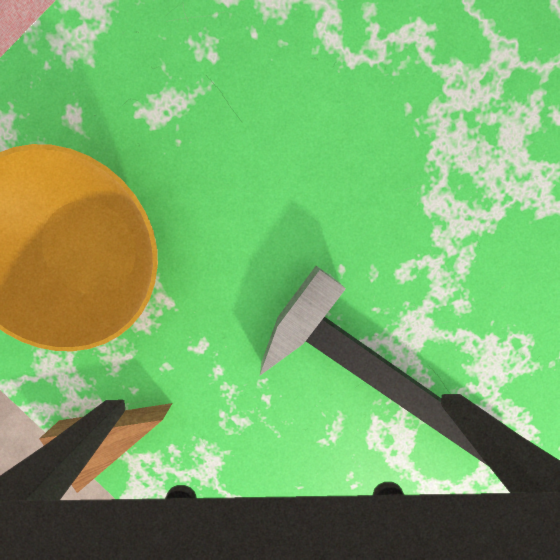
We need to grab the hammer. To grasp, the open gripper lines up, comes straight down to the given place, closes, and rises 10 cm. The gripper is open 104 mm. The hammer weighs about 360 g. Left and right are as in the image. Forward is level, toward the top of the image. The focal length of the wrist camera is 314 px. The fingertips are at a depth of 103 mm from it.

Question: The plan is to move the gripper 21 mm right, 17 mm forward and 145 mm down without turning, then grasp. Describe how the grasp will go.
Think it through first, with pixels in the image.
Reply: Open fingertips: (240, 276) and (375, 273)
Their height above the table: 5 mm
Way in: clear.
The fingers overlap it by 19 mm from their tips.
They meet a corner or a slope.
That's too steep for friction to hold.
Answer: It slips out as the fingers close.

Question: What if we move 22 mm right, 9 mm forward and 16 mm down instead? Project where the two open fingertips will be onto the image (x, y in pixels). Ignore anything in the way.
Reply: (201, 357) and (479, 353)
